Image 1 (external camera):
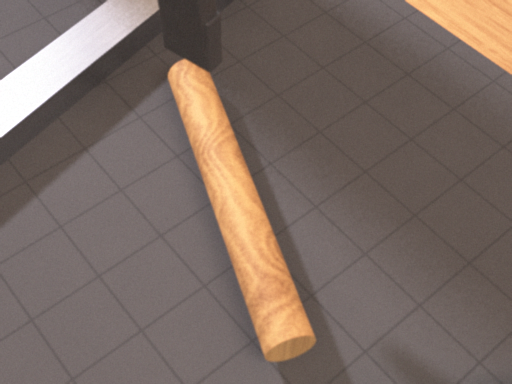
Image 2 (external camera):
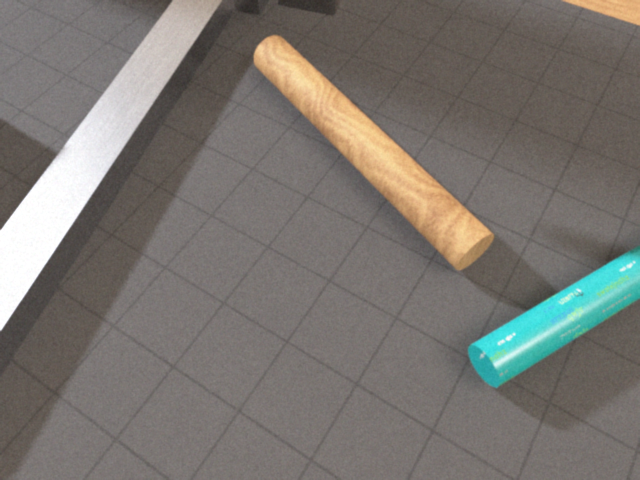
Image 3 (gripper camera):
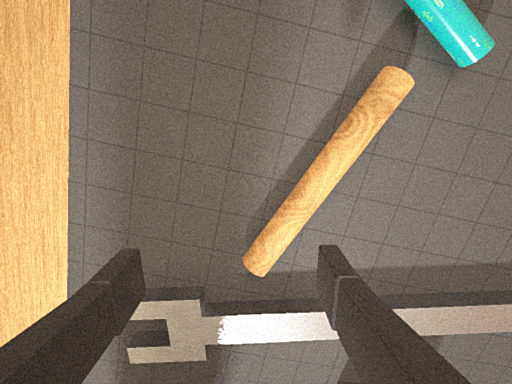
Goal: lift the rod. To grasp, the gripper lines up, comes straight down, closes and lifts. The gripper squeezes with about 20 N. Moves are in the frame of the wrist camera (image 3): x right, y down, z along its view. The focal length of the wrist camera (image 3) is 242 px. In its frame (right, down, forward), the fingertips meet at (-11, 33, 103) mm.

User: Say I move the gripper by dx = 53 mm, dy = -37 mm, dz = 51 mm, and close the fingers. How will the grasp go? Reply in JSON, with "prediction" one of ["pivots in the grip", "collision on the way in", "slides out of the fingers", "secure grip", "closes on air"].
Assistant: {"prediction": "secure grip"}

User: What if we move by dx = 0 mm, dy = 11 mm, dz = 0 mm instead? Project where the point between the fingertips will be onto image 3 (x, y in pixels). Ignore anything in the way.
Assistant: (230, 294)

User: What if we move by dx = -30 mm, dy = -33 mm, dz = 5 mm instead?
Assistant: (164, 191)
